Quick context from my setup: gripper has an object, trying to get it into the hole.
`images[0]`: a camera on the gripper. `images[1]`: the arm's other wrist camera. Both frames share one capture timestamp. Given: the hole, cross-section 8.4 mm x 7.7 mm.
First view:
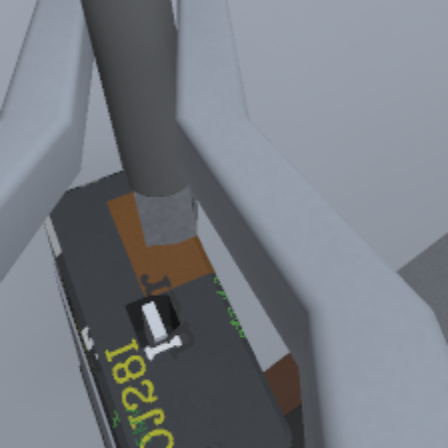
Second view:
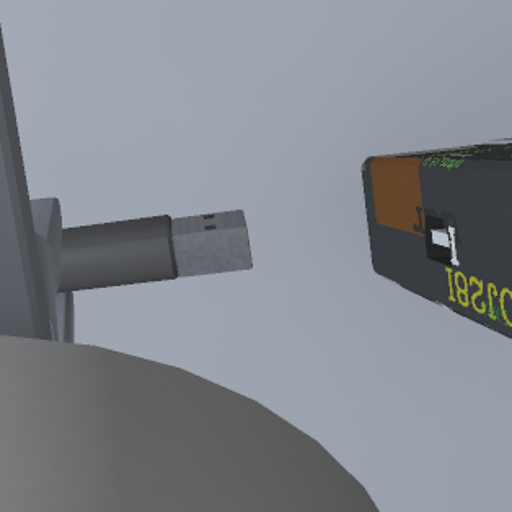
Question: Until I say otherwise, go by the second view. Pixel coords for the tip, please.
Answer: (247, 236)
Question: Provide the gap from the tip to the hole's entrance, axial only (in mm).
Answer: 31 mm
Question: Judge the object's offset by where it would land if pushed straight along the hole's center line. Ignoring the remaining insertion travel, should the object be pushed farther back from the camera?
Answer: Yes.
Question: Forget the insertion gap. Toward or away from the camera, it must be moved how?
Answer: Away from the camera
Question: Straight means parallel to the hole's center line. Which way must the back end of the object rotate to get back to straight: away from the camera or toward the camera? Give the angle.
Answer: Toward the camera, 8.0°
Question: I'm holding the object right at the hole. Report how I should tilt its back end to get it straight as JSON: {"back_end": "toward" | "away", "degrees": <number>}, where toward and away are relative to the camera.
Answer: {"back_end": "toward", "degrees": 8.0}
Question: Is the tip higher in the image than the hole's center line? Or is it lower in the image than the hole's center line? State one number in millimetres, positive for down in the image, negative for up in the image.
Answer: -4
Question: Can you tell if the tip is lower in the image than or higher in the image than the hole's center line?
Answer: Higher
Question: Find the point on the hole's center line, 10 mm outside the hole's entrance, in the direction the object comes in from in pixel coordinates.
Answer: (375, 245)
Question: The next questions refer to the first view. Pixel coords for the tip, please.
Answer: (172, 222)
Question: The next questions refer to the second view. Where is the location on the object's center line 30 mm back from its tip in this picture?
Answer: (70, 259)
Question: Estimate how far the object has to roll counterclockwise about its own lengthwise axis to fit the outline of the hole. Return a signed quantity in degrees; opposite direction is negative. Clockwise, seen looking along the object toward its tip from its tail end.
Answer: 23.0
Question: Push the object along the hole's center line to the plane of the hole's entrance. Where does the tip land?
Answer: (439, 216)
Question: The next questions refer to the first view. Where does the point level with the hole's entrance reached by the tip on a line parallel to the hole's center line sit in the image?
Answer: (180, 319)
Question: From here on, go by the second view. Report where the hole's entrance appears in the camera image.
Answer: (436, 239)
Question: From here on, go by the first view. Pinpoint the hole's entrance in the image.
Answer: (153, 317)
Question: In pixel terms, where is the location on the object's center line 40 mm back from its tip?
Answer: (128, 7)
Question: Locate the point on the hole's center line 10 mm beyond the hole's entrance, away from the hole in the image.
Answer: (150, 289)
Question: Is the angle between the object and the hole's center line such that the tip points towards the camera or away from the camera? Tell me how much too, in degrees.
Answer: Towards, 6.8 degrees
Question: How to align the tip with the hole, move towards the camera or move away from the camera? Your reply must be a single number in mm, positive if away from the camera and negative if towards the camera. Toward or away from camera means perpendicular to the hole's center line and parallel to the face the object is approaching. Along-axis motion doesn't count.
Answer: 1
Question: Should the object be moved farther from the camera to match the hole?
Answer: Yes
